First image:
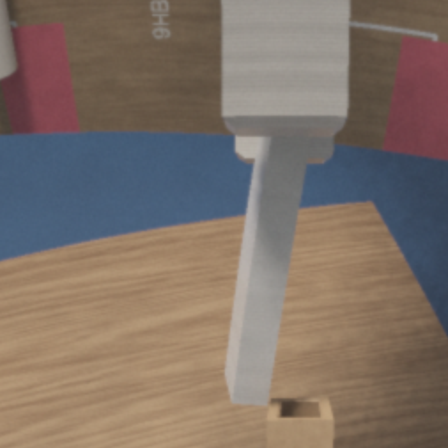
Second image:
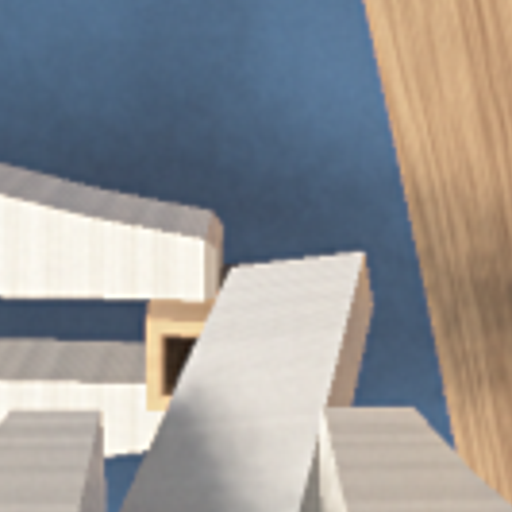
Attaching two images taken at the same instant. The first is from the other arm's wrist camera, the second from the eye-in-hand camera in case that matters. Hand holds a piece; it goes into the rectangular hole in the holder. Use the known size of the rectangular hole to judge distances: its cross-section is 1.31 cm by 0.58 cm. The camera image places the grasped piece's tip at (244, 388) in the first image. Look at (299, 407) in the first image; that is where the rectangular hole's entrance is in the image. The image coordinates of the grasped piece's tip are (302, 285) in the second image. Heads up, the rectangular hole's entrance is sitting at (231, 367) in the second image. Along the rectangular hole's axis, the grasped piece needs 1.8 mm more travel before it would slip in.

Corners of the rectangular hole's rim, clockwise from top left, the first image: (281, 399), (318, 399), (321, 417), (278, 417)
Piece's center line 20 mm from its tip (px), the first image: (263, 262)
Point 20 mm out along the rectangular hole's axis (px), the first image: (299, 270)
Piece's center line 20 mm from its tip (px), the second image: (268, 385)
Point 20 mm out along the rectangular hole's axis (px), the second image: (235, 441)
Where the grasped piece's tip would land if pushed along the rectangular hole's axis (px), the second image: (300, 281)
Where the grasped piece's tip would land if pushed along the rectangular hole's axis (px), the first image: (245, 400)
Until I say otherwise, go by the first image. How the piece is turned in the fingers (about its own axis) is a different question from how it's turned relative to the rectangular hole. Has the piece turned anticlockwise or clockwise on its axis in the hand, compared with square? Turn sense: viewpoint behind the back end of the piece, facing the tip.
Anticlockwise
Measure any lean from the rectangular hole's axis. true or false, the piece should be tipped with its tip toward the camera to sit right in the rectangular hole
true
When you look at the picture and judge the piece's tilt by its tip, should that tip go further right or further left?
The tip should go further right.
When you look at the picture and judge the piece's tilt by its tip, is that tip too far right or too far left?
The tip is too far left.
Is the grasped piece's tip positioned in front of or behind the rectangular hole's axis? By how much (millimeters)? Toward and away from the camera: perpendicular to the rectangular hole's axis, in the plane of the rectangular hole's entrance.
6.8 mm behind
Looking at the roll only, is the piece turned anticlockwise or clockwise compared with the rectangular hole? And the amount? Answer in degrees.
12° anticlockwise
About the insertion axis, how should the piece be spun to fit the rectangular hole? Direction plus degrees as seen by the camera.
CW 12°
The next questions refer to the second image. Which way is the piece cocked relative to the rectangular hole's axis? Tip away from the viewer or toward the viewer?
Toward
